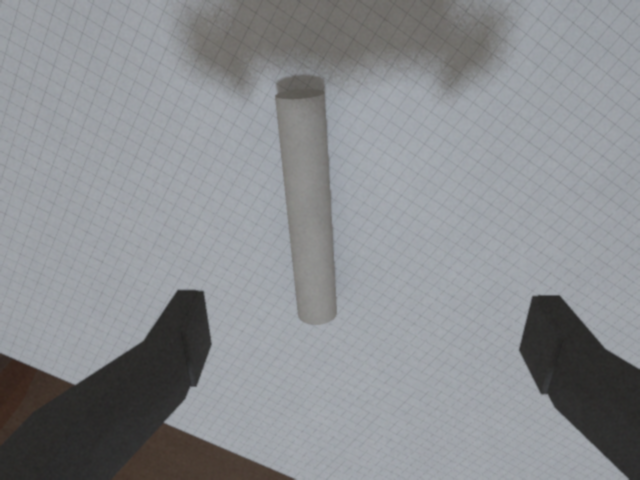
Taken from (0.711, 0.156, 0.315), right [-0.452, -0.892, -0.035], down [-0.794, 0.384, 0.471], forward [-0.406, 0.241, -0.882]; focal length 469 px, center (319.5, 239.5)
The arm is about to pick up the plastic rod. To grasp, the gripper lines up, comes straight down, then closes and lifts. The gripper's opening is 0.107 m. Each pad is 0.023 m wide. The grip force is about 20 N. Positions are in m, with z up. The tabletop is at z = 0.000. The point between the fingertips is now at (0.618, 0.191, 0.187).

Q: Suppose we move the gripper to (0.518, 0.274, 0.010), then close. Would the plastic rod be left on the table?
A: No
